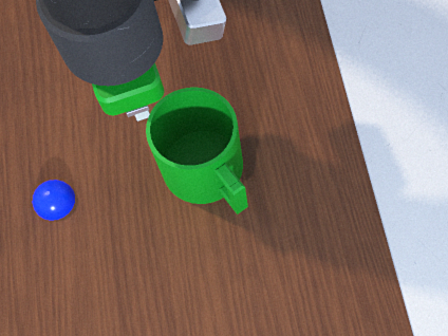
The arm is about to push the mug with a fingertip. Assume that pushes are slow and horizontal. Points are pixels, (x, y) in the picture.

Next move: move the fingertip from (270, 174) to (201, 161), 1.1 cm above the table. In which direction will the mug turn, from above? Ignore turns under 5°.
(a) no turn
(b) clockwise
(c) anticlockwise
c
